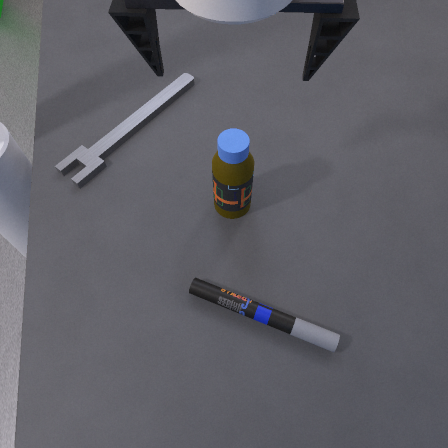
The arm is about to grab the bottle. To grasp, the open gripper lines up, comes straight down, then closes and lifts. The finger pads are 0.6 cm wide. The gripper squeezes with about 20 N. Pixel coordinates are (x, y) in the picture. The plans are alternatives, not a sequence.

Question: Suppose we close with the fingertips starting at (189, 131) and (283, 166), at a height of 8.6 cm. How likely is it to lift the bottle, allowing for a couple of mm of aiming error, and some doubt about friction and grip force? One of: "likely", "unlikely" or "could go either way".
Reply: likely

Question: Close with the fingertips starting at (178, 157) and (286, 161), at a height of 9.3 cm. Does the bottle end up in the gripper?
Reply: No

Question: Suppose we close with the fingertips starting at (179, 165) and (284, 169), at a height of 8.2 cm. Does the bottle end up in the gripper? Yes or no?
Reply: No

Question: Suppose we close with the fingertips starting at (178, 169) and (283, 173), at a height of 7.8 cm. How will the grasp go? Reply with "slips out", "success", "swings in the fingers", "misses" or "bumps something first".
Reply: slips out

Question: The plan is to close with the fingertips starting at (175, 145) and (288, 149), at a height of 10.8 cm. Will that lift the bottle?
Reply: No

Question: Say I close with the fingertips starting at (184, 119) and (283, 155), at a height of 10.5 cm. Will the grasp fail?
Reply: Yes

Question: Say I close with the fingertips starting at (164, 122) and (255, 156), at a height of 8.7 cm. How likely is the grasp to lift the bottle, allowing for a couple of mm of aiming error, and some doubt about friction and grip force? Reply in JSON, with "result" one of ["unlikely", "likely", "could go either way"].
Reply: {"result": "could go either way"}
